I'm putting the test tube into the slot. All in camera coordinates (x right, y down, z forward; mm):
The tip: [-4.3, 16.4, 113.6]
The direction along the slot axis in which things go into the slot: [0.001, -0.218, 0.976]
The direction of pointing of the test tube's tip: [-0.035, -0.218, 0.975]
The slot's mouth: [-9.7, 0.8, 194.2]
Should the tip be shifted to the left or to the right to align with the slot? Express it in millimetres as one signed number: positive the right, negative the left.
-5.5
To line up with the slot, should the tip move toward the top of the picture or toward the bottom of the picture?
down
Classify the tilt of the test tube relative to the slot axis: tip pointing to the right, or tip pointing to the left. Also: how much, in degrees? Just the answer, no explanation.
2° left
